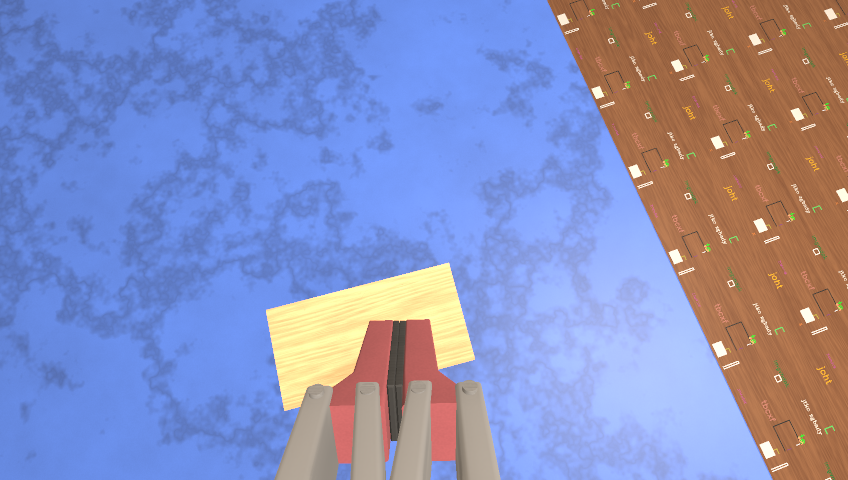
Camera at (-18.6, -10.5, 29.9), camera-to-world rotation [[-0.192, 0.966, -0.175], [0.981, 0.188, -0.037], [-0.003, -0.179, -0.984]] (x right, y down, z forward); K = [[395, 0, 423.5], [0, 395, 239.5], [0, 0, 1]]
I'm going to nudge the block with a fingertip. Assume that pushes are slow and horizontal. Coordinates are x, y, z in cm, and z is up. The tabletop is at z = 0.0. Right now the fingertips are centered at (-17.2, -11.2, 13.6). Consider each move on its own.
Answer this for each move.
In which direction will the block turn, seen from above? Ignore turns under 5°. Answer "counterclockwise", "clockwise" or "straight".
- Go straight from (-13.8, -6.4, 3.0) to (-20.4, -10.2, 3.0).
counterclockwise
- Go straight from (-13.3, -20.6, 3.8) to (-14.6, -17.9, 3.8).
straight
